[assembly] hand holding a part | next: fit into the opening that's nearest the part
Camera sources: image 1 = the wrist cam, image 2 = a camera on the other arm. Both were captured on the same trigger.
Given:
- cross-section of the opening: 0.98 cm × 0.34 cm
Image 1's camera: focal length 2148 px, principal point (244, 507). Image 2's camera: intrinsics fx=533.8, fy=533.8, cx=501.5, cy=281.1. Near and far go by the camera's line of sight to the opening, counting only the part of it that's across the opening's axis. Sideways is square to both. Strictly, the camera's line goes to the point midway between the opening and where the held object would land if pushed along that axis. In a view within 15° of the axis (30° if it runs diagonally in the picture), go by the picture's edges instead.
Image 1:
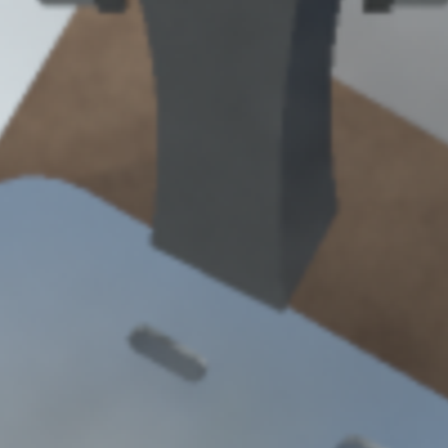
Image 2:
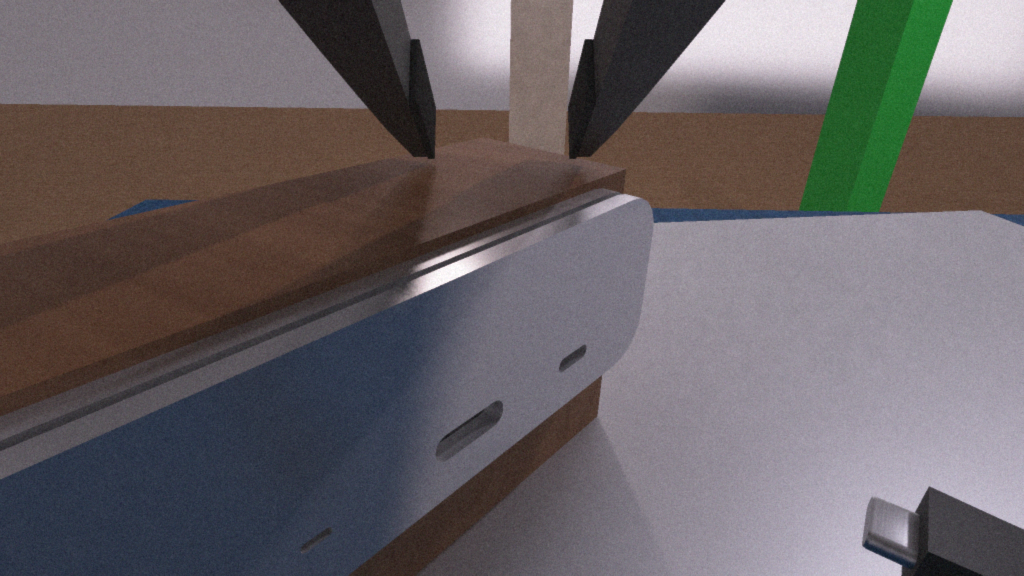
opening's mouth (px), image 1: (168, 353)
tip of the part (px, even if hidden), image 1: (244, 248)
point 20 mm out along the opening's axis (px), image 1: (183, 318)
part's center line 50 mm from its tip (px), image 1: (244, 22)
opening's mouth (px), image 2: (573, 358)
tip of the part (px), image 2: (867, 520)
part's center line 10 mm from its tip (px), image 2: (950, 556)
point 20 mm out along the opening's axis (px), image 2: (657, 400)
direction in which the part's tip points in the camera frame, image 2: [-0.81, -0.28, 0.51]
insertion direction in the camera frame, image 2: [-0.73, -0.32, 0.61]
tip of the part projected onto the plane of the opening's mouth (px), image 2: (566, 364)
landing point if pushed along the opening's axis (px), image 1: (188, 361)
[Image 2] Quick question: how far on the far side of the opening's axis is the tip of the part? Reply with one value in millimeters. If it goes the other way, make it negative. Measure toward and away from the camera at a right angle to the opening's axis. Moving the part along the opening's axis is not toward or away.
-2
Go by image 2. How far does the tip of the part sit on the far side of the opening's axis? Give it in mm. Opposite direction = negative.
-2
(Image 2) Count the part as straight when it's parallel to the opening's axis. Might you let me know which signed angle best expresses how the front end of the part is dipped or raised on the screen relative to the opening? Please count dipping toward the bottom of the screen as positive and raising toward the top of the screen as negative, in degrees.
+5°
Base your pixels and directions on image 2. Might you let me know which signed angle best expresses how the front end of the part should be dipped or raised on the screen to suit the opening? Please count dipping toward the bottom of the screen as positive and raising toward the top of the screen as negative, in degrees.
-5°
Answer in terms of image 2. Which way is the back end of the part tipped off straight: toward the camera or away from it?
The back end is tipped away from the camera.
